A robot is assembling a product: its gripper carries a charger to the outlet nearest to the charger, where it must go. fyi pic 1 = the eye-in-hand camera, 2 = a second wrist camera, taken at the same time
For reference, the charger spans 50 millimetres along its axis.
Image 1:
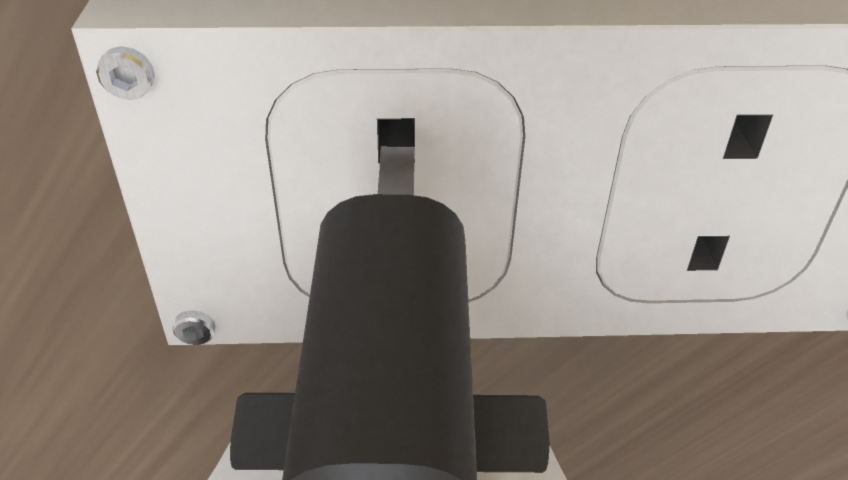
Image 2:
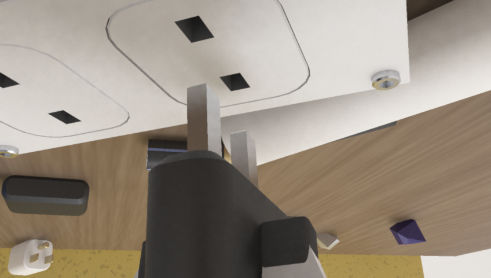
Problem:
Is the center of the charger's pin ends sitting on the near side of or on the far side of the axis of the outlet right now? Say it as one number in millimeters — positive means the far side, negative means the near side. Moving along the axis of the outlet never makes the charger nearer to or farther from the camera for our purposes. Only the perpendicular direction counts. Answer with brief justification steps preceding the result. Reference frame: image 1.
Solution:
Image 1: leading end at [399, 231], outlet at [397, 203]
Image 2: leading end at [225, 115], outlet at [217, 58]
Let g be the gap along the axis, d the offset away from image 1's camera, and s the offset to the right in image 1
s ≈ 0.2 mm
In image 1 it looks 3.6 mm out along the axis: 0.63 g + 0.78 d = 3.6
In image 2 it looks 12.1 mm out along the axis: 0.84 g - 0.5 d + 0.21 s = 12.1
Solving: g = 11.5 mm, d = -4.7 mm
Answer: -4.7
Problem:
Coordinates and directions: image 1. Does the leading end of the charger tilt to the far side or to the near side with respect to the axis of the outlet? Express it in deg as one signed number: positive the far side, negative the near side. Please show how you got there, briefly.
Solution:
Leading end at [399, 231]
30 mm back along its center line: [391, 428]
If it were straight, that would be at [403, 423]
The difference has a component of 5.5 px to the far side
At about 5.75 px/mm, that's 5.5 / 5.75 = 1.0 mm
Its tail end leans asin(1.0 / 30) = 2° that way, so its leading end points to the near side
Answer: -2
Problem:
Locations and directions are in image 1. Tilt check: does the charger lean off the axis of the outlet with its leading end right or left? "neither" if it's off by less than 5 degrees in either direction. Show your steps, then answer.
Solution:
Leading end at [399, 231]
30 mm back along its center line: [391, 428]
If it were straight, that would be at [403, 423]
The difference has a component of 12.5 px left
At about 9.72 px/mm, that's 12.5 / 9.72 = 1.3 mm
Its tail end leans asin(1.3 / 30) = 2° that way, so its leading end points right
Answer: neither
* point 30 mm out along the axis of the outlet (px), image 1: [400, 364]
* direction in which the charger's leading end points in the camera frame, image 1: [0.00, -0.68, 0.73]
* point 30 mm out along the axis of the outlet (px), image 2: [217, 193]
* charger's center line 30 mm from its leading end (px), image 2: [231, 257]
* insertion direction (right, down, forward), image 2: [-0.03, -0.92, 0.39]
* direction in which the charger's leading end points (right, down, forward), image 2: [-0.06, -0.90, 0.43]
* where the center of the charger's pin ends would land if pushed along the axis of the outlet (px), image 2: [224, 69]
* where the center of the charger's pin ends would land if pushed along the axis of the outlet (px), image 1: [397, 178]
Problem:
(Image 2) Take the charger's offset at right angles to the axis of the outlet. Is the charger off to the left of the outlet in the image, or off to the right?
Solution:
It's off to the right.
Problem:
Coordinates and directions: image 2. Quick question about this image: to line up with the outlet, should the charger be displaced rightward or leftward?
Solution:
It should be displaced leftward.
